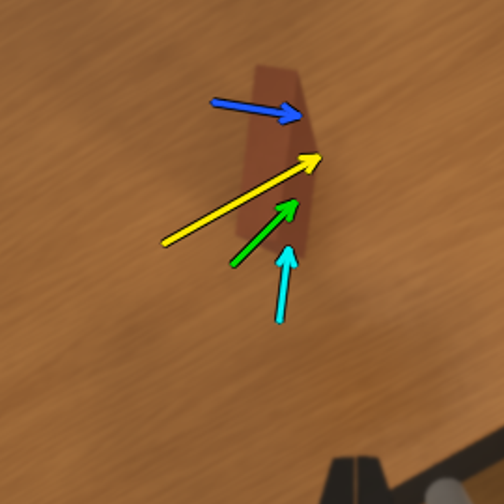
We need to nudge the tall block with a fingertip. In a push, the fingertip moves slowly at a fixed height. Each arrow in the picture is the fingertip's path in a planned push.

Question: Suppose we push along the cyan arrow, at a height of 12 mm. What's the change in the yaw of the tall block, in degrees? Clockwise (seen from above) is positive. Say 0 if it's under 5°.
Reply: 0

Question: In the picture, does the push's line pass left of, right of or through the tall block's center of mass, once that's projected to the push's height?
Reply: Through it

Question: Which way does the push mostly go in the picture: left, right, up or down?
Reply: up

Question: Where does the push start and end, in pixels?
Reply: From (279, 320) to (288, 249)
